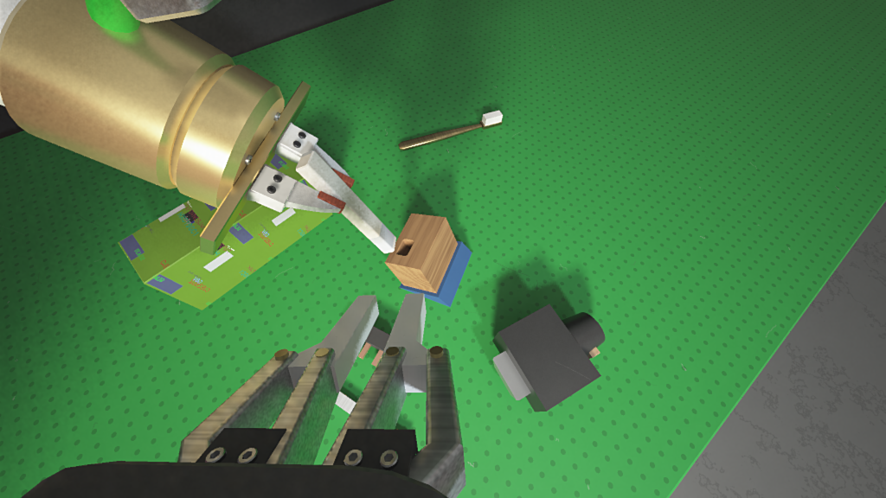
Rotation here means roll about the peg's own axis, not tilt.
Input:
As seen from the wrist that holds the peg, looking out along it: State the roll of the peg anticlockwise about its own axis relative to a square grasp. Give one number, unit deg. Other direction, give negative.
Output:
+4
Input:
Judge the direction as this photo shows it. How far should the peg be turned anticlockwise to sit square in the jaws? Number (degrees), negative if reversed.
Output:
-4
